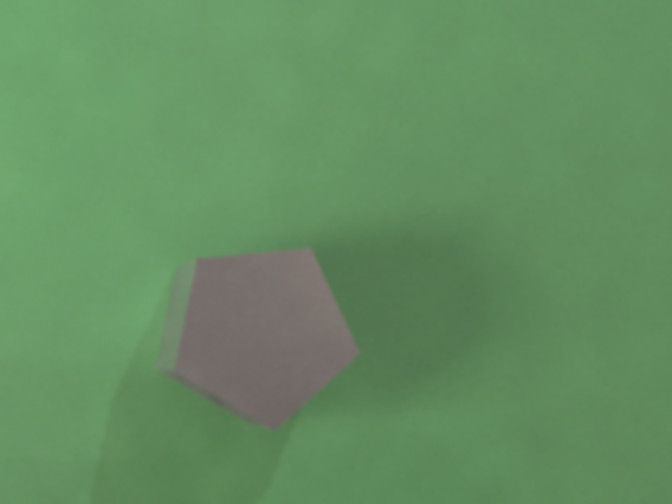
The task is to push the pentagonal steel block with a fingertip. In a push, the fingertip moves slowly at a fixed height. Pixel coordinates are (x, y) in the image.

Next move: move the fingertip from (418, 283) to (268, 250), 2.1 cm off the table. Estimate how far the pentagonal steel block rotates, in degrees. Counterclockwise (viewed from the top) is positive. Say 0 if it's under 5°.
32

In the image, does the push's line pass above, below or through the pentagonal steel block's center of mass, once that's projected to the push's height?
Above it

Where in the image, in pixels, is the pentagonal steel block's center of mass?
(248, 332)

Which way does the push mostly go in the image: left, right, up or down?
left
